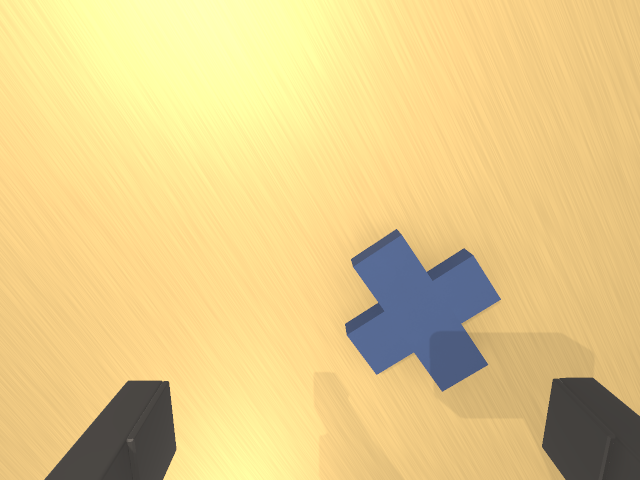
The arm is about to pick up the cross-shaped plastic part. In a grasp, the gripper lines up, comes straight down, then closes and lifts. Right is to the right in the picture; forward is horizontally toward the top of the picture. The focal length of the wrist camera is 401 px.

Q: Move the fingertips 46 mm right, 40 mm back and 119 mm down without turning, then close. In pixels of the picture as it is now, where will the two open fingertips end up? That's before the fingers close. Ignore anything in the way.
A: (338, 332) and (499, 331)

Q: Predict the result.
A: It's held firmly, and lifts cleanly.

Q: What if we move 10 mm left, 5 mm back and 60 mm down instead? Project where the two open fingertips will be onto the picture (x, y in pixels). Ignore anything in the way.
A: (202, 323) and (433, 321)

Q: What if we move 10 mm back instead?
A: (177, 450) and (540, 447)

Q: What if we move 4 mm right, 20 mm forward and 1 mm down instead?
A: (184, 339) and (574, 336)

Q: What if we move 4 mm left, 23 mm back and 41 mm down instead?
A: (208, 391) and (460, 390)

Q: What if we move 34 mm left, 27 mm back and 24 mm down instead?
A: (98, 439) and (384, 437)

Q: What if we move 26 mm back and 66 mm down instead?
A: (234, 360) and (449, 359)

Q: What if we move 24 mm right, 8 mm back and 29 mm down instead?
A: (285, 374) and (568, 372)

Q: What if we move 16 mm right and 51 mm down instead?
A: (267, 319) and (513, 318)
